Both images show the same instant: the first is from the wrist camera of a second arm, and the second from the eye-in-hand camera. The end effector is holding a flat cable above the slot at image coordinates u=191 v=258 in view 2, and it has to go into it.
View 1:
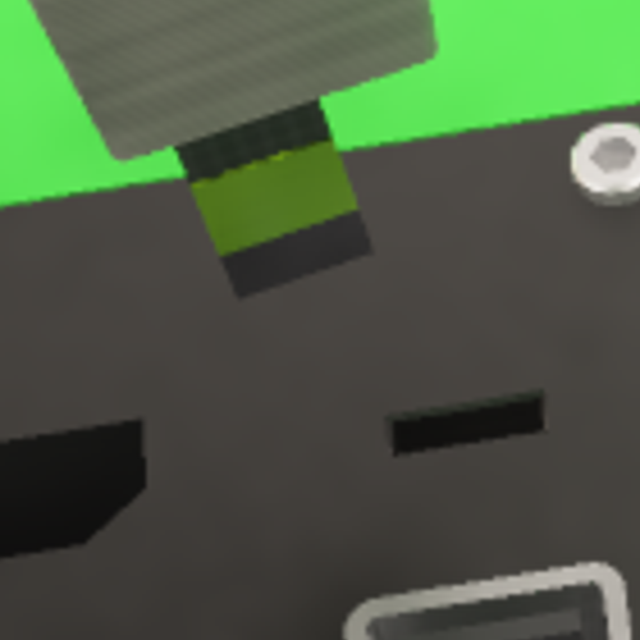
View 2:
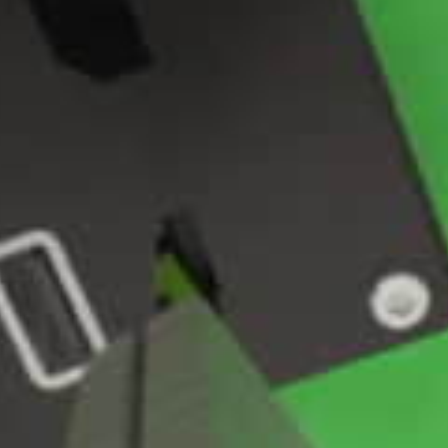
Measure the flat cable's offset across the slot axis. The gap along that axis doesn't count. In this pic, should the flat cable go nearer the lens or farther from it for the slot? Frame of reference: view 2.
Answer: Farther
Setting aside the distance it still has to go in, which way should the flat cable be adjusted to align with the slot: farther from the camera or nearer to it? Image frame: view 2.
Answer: Farther
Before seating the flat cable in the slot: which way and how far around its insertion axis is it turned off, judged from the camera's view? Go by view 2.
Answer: counterclockwise 12°
